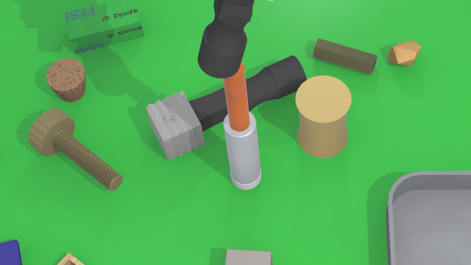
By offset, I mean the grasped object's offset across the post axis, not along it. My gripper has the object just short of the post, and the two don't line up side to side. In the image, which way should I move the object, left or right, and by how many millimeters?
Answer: Right, 6.7 mm

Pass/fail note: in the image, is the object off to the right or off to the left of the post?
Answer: Off to the left

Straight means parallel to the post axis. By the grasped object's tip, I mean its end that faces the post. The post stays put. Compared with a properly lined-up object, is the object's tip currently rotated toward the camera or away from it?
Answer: The tip is rotated 3° toward the camera.

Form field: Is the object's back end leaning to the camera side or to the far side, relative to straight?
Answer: The back end leans 3° to the far side.

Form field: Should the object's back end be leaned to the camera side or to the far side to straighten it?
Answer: The back end should be leaned 3° to the camera side.

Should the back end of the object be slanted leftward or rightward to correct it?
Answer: It should be slanted leftward.

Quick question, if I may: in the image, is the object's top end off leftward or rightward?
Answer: It is off 14° rightward.
